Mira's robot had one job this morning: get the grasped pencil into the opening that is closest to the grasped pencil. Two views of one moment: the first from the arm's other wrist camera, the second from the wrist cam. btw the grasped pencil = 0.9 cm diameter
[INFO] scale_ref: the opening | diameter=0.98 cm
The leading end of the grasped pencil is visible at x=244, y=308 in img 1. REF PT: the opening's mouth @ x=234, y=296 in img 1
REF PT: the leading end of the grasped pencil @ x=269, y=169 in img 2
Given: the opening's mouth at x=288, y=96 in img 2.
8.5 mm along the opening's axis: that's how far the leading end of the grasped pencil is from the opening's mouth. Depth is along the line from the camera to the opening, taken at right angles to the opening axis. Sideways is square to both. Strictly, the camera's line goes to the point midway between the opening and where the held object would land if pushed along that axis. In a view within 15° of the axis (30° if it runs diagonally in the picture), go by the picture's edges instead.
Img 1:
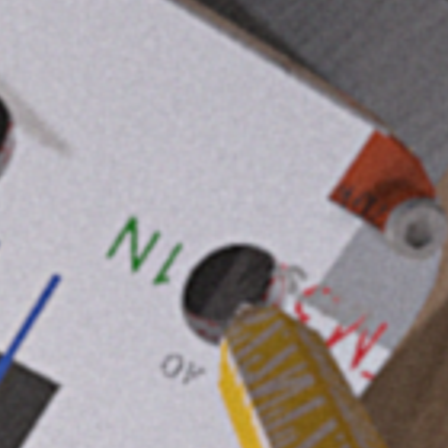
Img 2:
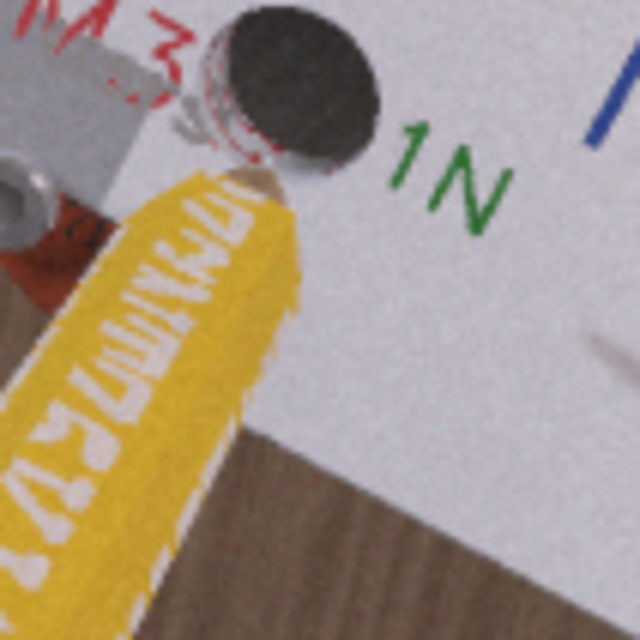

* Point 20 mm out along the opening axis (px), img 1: x=275, y=382
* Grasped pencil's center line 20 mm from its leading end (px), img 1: x=280, y=384
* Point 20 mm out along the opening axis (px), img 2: x=197, y=183
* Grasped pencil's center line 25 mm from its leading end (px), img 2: x=170, y=334
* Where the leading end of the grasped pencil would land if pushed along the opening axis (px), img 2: x=304, y=133
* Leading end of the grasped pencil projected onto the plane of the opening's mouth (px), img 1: x=228, y=275
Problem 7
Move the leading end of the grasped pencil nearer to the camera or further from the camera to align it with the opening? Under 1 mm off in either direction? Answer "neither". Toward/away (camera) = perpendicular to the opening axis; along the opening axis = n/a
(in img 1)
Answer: Further
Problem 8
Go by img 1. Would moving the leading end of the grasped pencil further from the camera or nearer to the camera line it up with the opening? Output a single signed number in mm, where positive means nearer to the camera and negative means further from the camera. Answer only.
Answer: -2
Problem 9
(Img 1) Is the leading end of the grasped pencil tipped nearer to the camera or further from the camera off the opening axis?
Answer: Further
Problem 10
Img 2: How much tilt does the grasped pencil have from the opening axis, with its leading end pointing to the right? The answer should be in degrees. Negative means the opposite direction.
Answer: -2.1
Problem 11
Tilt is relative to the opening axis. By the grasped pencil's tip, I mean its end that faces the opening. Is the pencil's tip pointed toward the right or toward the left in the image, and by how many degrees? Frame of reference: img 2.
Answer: Toward the left, 2.1°
